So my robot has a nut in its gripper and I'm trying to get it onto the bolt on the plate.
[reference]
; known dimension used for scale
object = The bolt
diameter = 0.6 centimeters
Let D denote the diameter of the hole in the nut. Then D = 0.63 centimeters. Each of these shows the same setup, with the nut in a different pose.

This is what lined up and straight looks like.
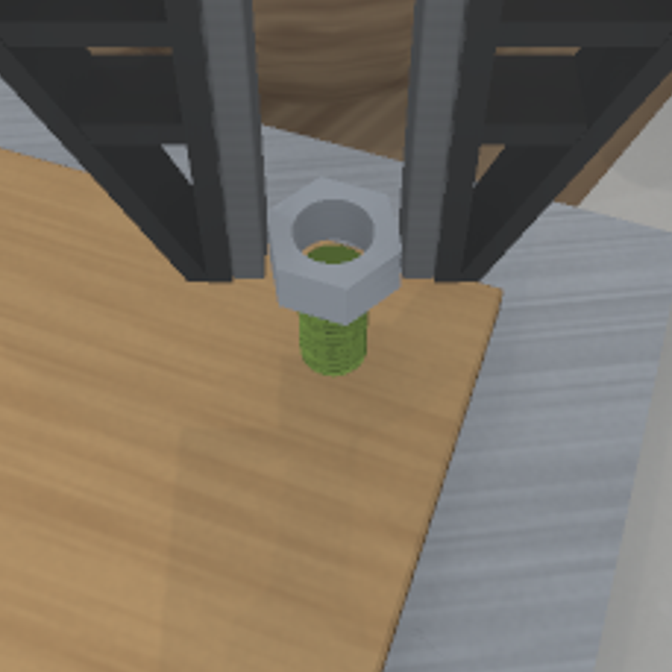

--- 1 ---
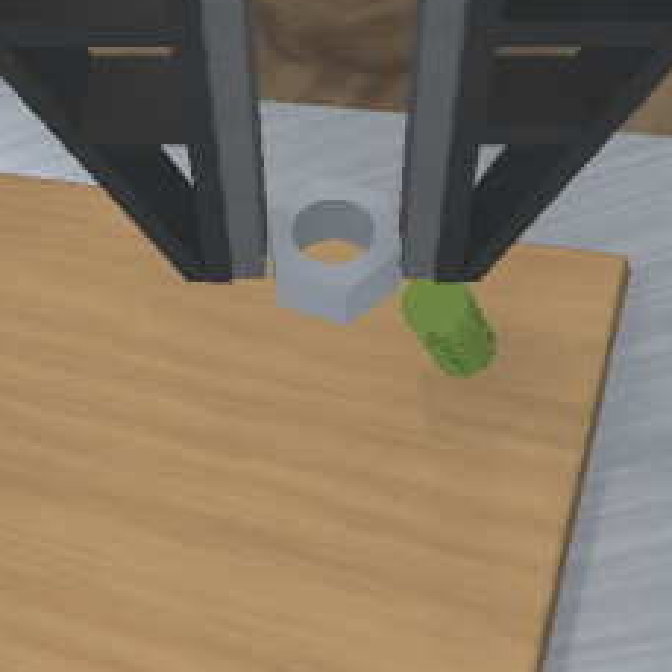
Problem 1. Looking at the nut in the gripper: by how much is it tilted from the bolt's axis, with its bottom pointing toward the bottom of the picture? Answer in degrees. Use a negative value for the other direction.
10
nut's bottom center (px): (333, 270)
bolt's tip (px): (434, 299)
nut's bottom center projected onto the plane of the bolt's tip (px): (363, 309)
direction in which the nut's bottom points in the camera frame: [0.00, 0.62, 0.79]

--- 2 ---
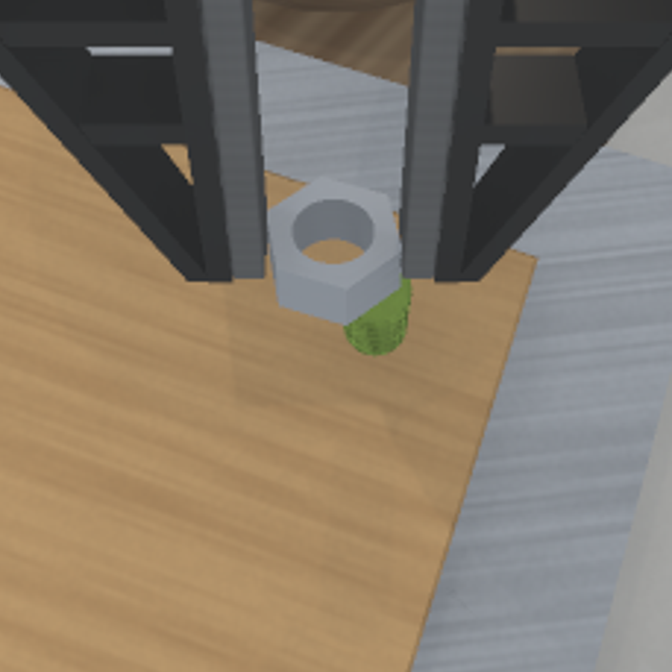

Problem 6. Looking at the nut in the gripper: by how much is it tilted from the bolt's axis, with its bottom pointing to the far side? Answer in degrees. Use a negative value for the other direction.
-18

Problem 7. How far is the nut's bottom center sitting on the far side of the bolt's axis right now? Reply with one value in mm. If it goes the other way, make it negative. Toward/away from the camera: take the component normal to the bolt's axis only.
0.2
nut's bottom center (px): (333, 270)
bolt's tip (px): (376, 288)
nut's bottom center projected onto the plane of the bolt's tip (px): (334, 287)
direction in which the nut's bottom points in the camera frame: [0.00, 0.62, 0.79]

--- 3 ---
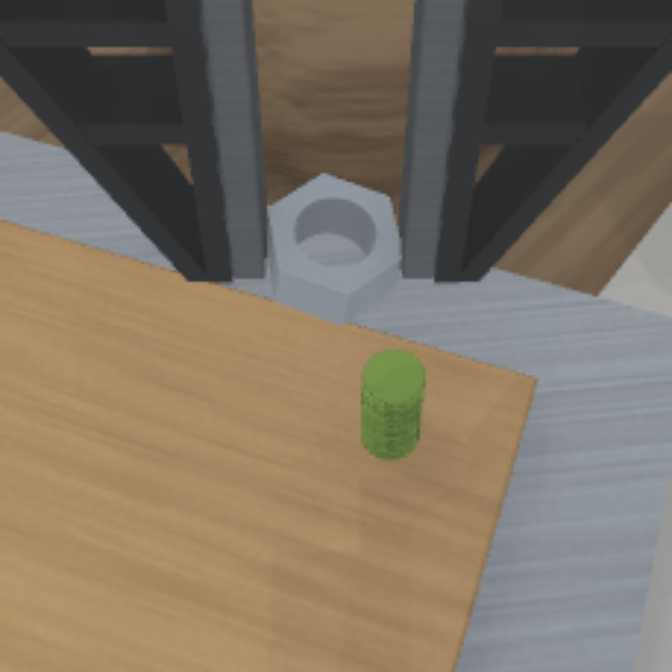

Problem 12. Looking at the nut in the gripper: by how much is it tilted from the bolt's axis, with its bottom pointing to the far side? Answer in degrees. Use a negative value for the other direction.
5

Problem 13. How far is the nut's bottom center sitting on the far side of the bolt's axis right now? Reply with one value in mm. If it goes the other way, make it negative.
-0.5
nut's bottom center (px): (329, 266)
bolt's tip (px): (394, 374)
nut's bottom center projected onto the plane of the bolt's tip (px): (329, 376)
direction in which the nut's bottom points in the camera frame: [-0.09, 0.54, 0.84]

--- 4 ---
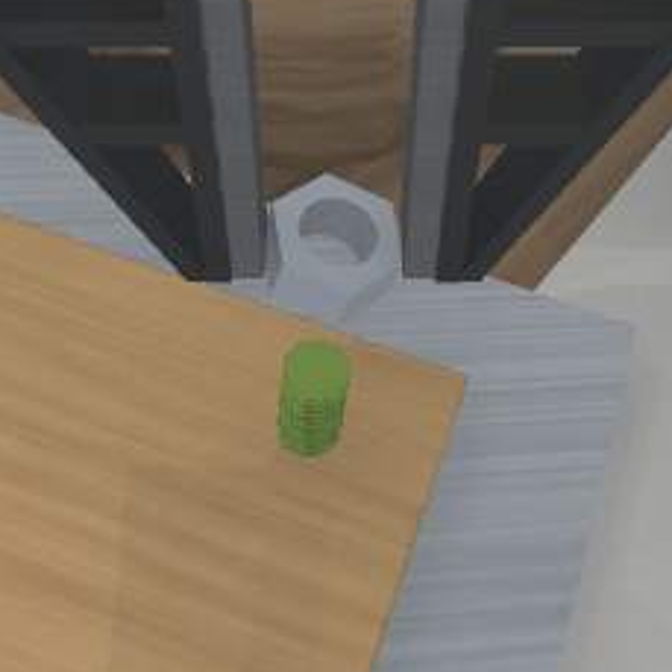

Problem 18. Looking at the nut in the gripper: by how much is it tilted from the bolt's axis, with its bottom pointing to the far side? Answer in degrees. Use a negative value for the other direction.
1

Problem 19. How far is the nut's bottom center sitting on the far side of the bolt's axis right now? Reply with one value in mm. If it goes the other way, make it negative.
3.5
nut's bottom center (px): (323, 267)
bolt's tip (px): (316, 367)
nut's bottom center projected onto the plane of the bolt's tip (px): (315, 331)
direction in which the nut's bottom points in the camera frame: [-0.24, 0.55, 0.80]

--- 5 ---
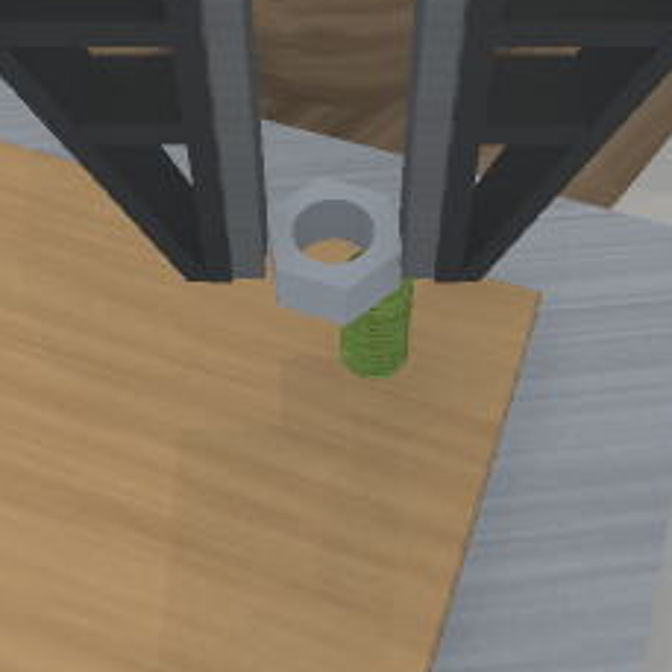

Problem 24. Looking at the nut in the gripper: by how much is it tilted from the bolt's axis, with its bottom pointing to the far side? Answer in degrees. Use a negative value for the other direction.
0

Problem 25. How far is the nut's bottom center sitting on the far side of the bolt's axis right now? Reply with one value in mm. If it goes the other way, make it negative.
0.1
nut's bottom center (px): (333, 270)
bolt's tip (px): (377, 275)
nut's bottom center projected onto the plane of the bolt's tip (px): (333, 273)
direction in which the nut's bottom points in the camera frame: [0.00, 0.62, 0.79]
